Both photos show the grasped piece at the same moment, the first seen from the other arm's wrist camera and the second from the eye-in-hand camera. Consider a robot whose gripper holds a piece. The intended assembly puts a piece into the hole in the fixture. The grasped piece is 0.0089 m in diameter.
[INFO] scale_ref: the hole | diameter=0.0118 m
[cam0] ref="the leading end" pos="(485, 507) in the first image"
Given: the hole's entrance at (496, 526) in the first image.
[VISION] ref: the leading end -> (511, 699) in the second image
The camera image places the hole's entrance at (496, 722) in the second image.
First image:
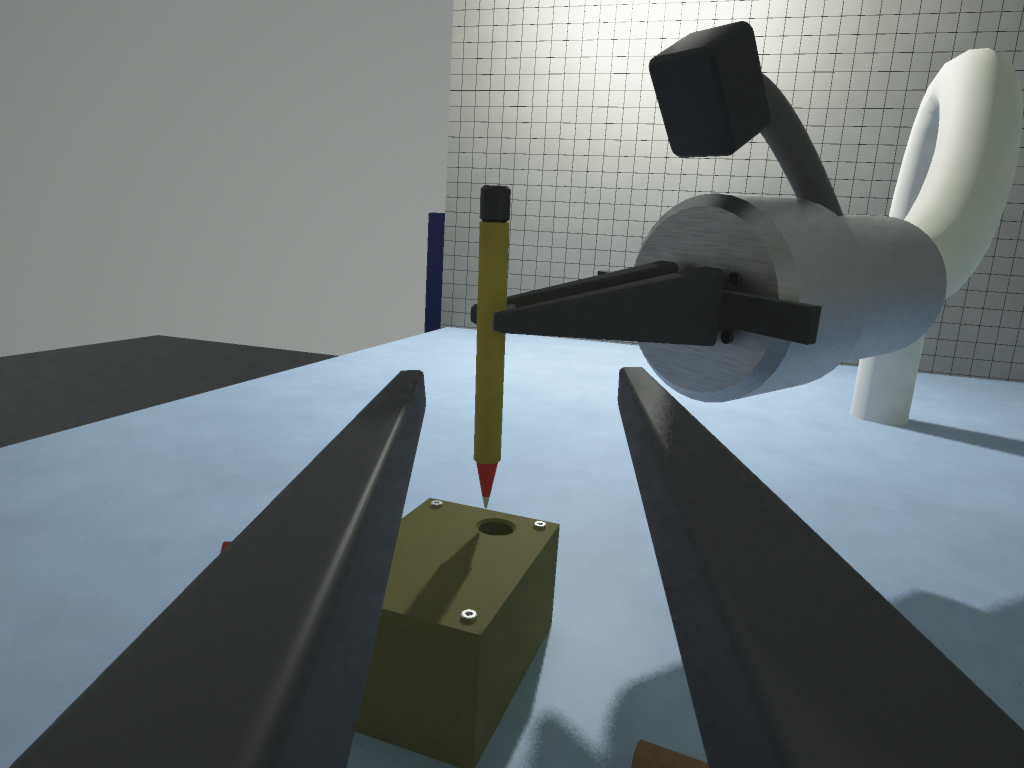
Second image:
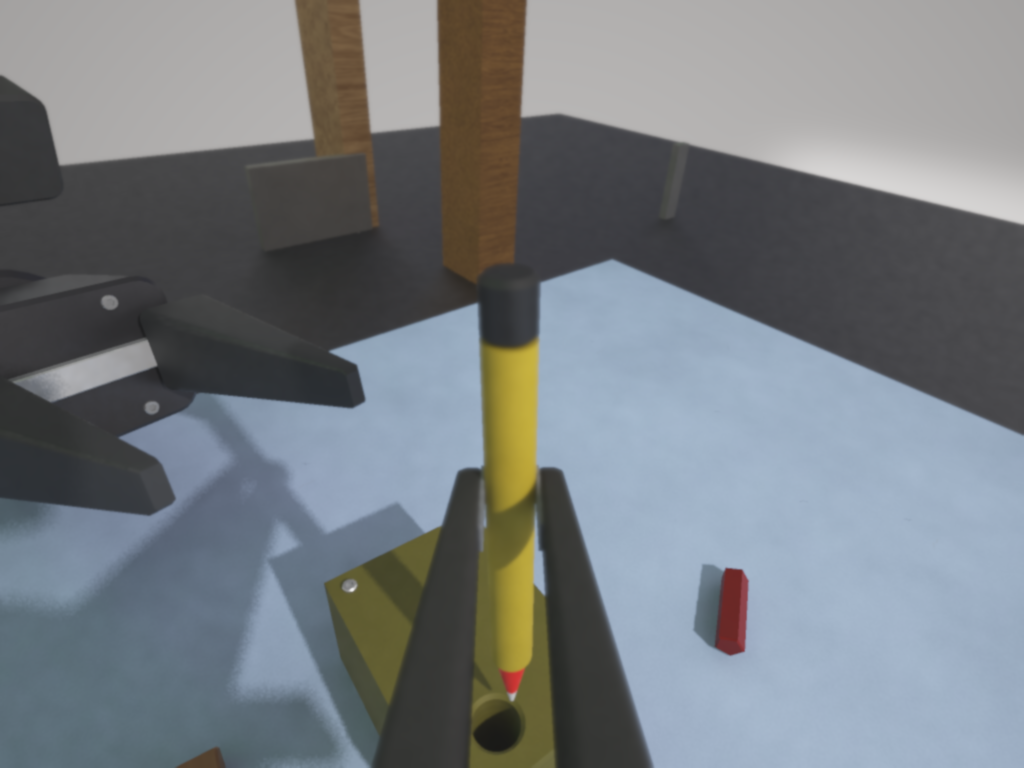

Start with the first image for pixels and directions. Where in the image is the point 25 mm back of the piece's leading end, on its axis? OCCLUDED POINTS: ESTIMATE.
(487, 437)

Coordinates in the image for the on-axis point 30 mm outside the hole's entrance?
(501, 440)

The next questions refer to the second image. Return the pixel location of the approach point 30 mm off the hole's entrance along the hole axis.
(500, 650)

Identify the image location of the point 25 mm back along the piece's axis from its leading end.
(511, 630)

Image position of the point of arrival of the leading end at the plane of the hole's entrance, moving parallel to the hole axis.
(510, 712)

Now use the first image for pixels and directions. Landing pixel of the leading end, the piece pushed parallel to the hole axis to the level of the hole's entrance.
(484, 524)

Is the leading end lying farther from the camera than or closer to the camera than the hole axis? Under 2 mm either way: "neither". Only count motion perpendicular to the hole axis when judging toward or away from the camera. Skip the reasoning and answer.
neither

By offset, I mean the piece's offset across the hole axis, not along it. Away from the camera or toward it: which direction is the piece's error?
Away from the camera.

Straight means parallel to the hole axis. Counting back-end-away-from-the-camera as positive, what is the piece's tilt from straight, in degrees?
-4 degrees

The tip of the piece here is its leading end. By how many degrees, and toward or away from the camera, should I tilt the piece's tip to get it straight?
4 degrees, toward the camera.

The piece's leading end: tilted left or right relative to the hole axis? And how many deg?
1 deg right
